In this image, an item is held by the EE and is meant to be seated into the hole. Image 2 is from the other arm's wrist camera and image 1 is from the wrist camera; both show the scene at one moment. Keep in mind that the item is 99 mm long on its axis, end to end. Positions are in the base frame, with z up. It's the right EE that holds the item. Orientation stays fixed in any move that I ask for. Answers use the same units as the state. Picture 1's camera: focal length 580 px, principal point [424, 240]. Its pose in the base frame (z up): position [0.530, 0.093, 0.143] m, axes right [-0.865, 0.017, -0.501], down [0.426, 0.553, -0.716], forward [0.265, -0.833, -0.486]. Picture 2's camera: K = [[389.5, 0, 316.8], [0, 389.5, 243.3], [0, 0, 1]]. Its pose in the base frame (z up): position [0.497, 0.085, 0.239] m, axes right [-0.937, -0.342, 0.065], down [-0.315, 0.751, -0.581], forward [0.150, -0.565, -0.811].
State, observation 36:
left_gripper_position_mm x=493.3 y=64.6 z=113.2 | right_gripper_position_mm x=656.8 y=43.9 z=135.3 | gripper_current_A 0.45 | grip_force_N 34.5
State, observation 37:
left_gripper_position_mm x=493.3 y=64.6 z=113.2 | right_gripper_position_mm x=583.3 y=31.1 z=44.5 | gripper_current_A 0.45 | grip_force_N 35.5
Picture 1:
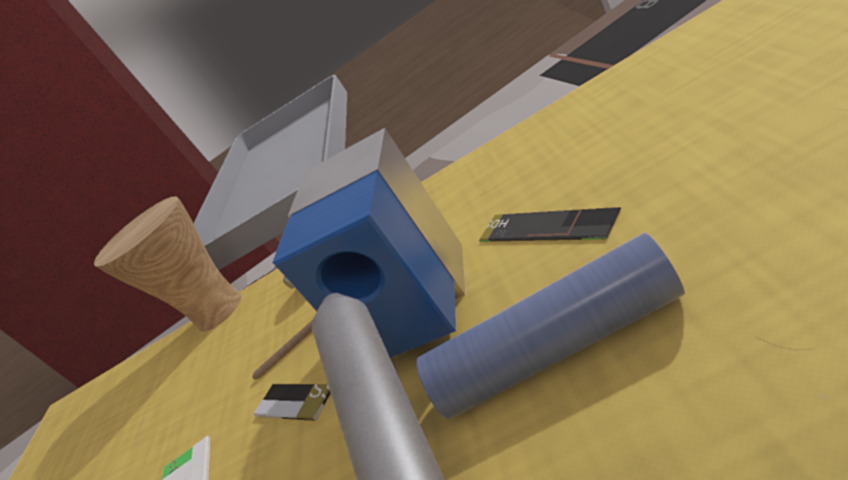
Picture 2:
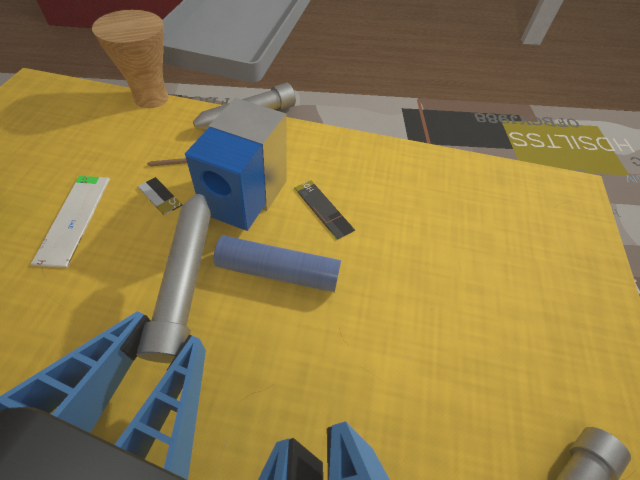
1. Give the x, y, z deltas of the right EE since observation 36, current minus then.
x=-73.5 y=-12.8 z=-90.8
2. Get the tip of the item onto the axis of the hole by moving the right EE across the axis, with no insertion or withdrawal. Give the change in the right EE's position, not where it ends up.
x=-0.2 y=0.0 z=-5.2
